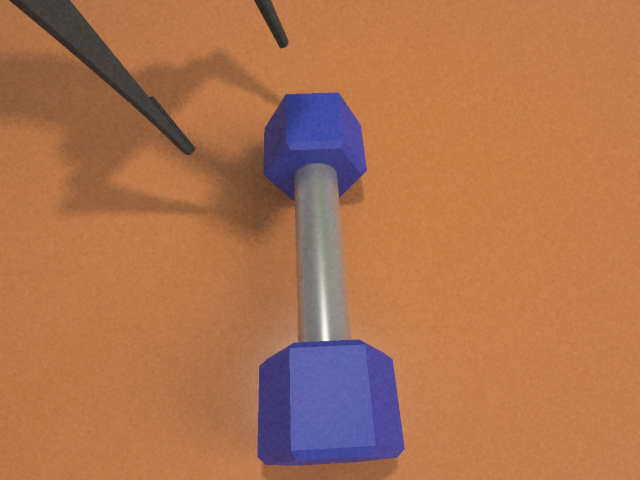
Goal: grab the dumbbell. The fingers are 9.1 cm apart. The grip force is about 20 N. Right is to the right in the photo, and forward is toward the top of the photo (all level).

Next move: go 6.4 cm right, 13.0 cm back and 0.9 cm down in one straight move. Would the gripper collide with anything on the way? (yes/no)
yes
